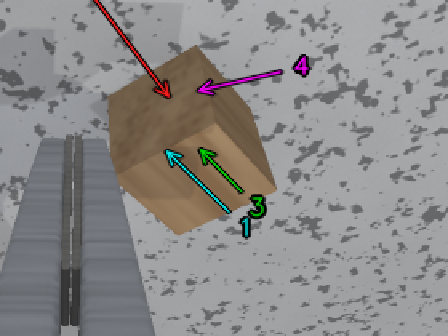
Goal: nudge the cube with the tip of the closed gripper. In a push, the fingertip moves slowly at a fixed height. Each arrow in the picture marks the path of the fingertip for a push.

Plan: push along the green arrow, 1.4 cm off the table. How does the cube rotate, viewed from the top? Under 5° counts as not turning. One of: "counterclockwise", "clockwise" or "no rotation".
no rotation
